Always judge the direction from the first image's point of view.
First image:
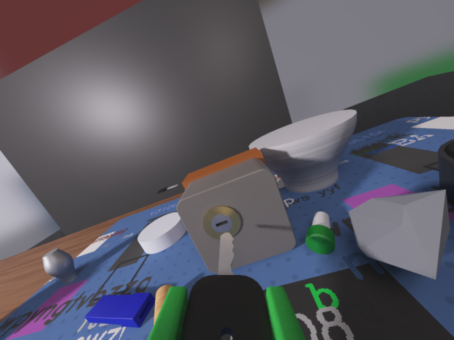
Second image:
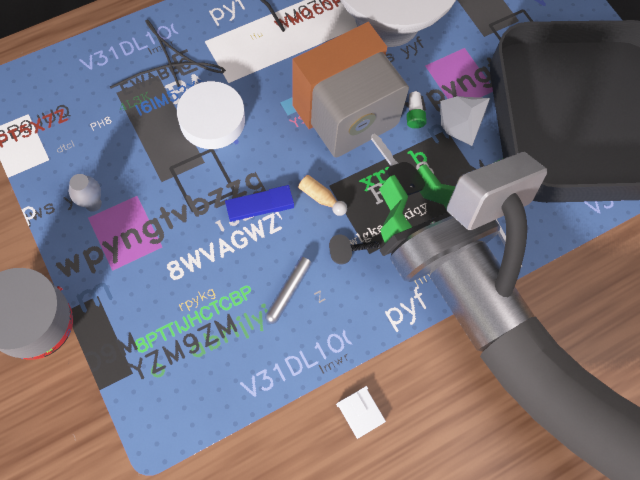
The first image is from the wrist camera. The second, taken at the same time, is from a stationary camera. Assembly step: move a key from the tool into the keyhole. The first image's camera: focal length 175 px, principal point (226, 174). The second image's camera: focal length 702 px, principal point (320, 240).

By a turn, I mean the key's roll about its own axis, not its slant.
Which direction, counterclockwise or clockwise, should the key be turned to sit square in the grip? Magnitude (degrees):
0 degrees
